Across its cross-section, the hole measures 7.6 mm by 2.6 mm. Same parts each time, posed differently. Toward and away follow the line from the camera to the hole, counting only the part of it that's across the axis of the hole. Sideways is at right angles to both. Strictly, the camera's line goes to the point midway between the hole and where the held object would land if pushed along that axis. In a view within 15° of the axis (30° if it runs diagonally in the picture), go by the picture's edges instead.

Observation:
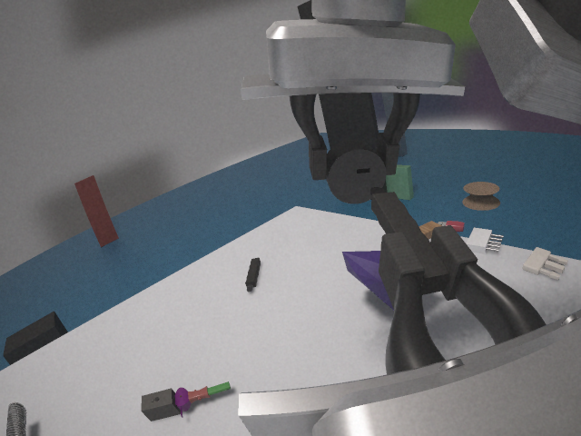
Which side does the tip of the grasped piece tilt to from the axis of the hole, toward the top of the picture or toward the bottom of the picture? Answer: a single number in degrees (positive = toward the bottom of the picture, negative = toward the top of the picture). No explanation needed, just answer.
0.0
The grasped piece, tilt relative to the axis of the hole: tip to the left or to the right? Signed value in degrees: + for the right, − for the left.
0.0
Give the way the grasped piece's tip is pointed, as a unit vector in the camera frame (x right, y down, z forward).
[-0.07, -0.53, 0.84]
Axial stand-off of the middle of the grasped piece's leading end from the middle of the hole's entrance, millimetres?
21 mm

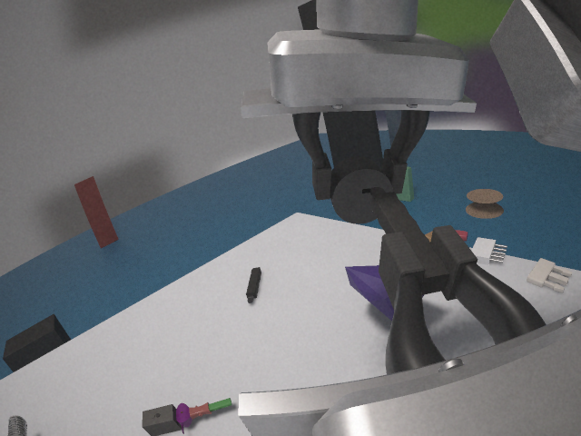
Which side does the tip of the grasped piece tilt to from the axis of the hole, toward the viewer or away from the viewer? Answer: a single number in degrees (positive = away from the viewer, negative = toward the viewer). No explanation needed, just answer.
0.0
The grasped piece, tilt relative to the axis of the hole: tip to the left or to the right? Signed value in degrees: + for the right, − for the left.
0.0
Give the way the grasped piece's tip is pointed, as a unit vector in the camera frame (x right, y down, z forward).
[-0.07, -0.53, 0.84]
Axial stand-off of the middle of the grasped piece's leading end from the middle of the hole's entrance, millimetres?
9 mm

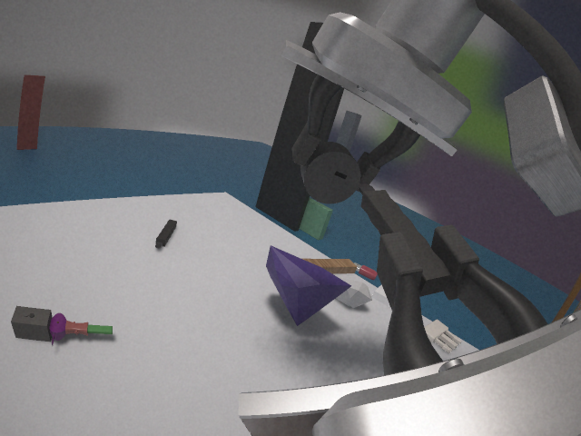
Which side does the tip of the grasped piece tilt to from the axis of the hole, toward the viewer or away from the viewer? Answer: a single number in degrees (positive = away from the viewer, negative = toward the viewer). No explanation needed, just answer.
-4.4
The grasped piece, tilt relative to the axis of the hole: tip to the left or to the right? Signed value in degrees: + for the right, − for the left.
-3.4
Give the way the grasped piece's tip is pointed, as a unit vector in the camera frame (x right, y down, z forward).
[-0.18, -0.56, 0.81]
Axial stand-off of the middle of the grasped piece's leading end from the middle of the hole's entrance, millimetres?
29 mm

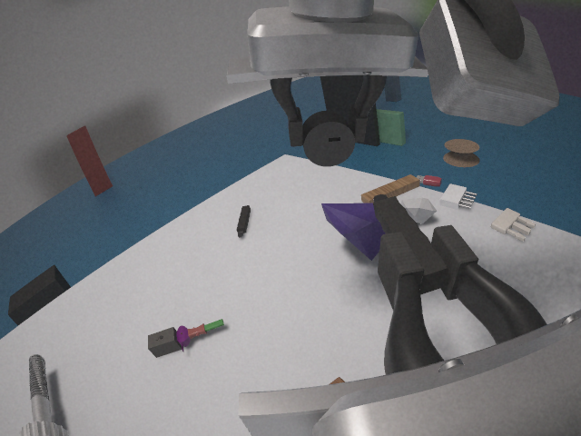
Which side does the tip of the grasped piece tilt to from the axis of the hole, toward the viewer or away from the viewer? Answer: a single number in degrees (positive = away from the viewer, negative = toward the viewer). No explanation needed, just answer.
15.5
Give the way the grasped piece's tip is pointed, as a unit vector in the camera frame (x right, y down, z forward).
[-0.03, -0.46, 0.89]
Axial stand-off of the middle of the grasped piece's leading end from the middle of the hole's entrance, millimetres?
57 mm

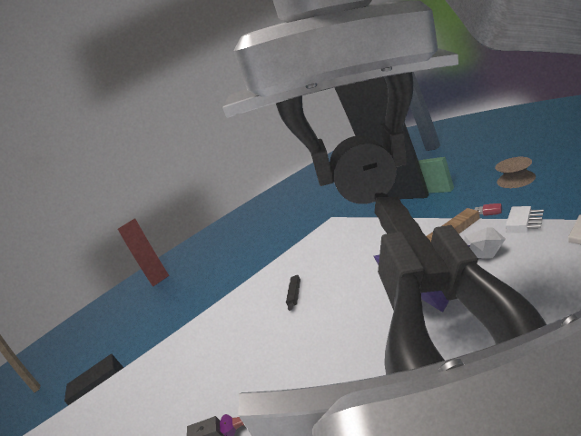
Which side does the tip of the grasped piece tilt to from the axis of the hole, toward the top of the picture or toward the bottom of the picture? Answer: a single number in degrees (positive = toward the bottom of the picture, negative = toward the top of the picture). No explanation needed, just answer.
0.0
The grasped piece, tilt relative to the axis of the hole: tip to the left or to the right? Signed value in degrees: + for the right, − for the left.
-0.1
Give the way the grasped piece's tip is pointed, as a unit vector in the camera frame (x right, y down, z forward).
[-0.02, -0.48, 0.88]
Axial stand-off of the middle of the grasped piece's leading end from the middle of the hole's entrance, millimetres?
11 mm

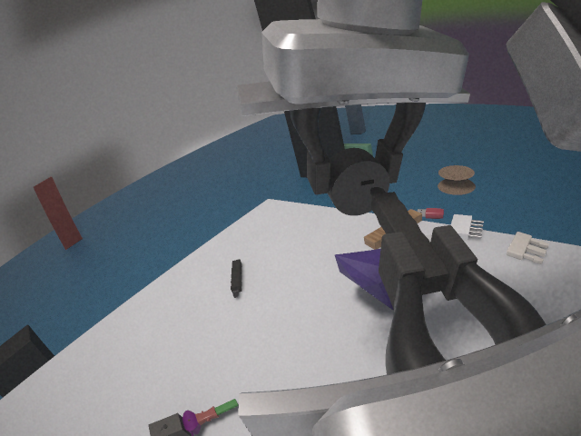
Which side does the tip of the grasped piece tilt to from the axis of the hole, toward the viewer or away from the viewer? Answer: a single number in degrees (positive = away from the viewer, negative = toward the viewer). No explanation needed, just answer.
8.2
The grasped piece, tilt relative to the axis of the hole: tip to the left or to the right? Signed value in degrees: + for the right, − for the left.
3.9
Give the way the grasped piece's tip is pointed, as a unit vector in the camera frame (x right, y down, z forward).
[-0.07, -0.53, 0.84]
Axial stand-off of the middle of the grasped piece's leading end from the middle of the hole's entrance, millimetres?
11 mm

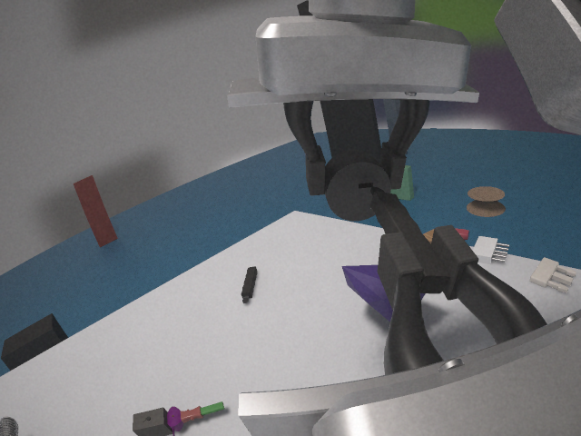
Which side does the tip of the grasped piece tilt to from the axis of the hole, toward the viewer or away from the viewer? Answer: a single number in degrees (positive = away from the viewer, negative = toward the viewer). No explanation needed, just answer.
0.0
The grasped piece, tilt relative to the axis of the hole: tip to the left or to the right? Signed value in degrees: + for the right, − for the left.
0.0
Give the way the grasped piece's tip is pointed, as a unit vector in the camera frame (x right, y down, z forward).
[-0.07, -0.53, 0.84]
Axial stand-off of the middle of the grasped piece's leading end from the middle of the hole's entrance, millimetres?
3 mm

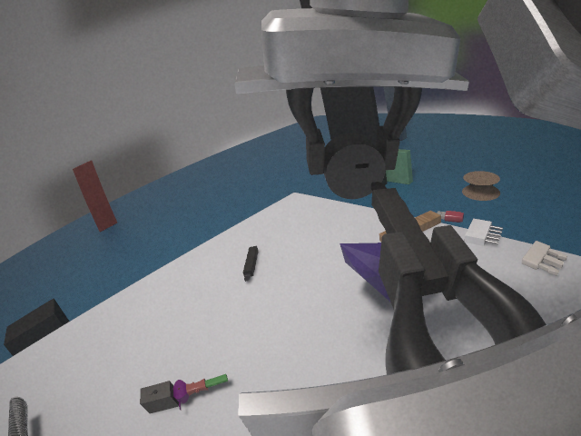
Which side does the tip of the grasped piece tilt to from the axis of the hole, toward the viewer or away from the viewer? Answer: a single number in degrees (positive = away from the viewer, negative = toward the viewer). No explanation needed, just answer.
0.0
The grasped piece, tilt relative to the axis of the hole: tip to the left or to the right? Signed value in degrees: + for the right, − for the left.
0.0
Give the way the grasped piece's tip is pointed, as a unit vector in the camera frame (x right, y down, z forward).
[-0.07, -0.58, 0.81]
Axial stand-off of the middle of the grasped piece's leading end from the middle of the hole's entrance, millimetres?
18 mm
